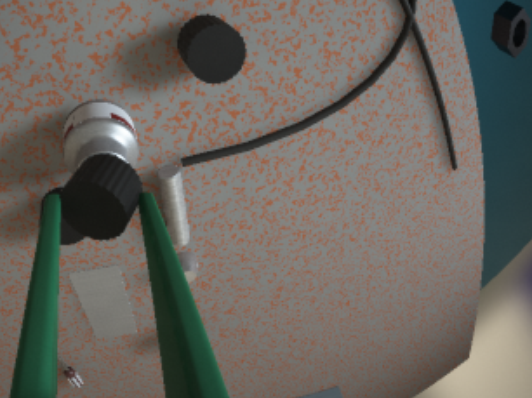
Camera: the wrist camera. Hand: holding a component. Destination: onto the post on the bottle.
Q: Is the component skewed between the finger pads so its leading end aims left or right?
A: right
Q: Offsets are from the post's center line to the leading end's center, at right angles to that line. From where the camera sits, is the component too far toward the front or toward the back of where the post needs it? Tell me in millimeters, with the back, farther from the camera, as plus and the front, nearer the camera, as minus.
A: -3.8 mm
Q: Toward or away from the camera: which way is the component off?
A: Toward the camera
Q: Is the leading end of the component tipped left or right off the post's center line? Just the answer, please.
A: right
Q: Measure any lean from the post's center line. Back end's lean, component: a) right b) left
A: b
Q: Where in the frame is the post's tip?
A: (103, 174)
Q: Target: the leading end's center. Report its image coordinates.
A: (109, 183)
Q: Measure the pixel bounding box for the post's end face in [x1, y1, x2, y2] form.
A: [77, 152, 128, 194]
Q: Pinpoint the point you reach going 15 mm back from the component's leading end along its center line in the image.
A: (97, 202)
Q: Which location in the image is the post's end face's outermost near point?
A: (100, 153)
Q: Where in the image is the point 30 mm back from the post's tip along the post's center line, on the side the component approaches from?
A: (107, 214)
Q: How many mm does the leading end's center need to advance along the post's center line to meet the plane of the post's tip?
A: 13.0 mm
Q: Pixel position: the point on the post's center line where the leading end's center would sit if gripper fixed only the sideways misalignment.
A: (104, 190)
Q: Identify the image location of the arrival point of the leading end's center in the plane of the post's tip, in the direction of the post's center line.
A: (107, 167)
